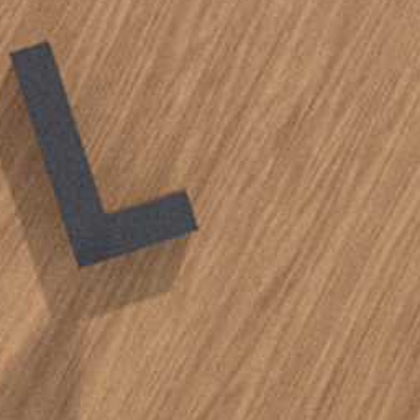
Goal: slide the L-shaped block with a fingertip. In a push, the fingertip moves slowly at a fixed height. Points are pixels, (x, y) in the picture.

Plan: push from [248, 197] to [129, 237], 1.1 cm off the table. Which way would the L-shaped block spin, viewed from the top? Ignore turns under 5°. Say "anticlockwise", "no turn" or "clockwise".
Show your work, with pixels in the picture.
In the picture, it goes mostly left.
The center of mass is at [88, 172].
The push's line passes below the center of mass.
Pushing left, below the center of mass, turns it clockwise.
Answer: clockwise
